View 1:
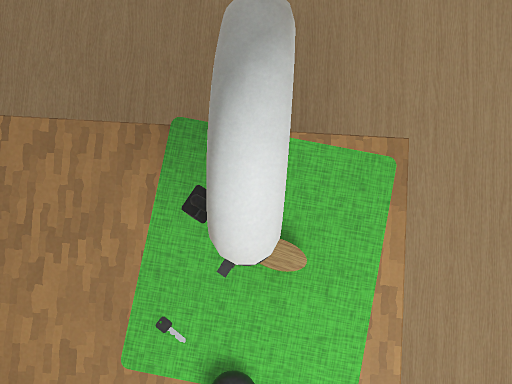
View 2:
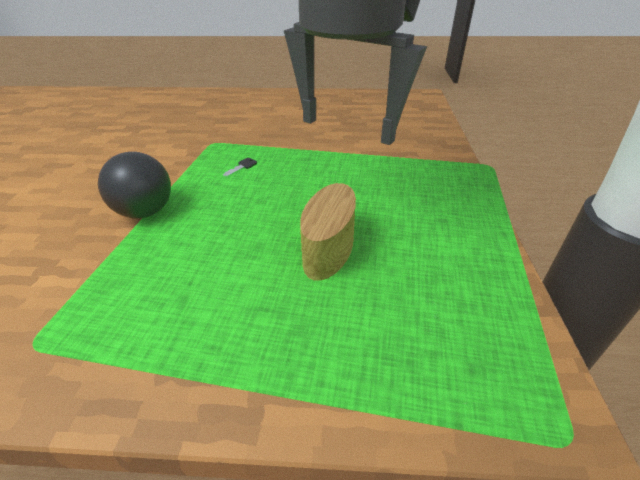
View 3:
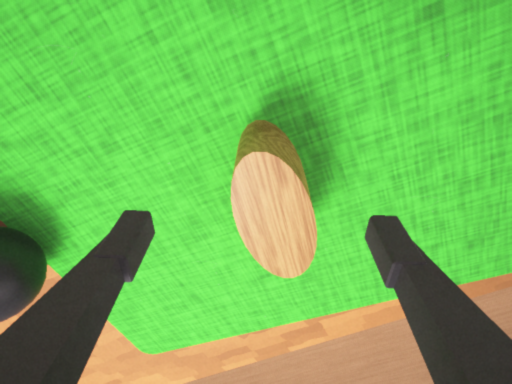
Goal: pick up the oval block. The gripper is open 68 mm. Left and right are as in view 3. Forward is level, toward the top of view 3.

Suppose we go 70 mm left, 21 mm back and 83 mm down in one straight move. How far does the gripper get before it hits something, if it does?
About 72 mm
